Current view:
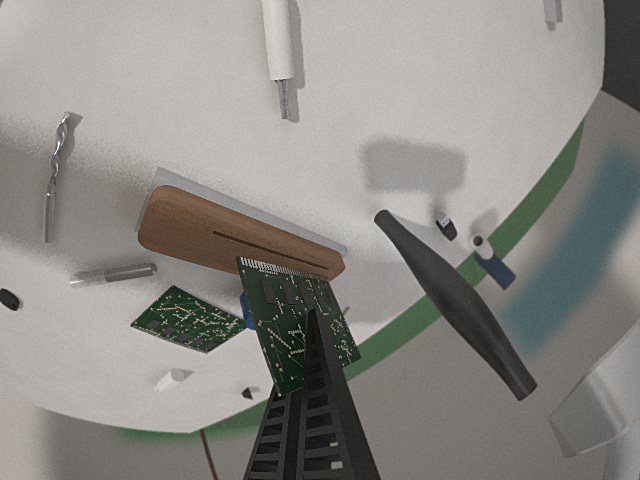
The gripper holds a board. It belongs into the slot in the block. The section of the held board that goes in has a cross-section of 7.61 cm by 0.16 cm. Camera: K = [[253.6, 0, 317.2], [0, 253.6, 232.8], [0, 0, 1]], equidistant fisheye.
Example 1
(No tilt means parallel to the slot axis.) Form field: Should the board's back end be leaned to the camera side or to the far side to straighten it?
The back end should be leaned 10.5° to the camera side.
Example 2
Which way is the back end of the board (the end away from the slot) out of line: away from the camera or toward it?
Away from the camera
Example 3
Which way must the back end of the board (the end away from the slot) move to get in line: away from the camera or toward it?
Toward it
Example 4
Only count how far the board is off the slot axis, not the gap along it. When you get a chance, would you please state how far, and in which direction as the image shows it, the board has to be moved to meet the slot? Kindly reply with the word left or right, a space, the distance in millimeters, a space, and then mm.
left 4 mm
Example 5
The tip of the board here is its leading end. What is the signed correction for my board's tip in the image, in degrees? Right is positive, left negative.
5.5°
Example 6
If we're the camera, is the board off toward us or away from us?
away from us
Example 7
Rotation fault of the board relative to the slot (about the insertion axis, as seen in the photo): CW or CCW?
CW
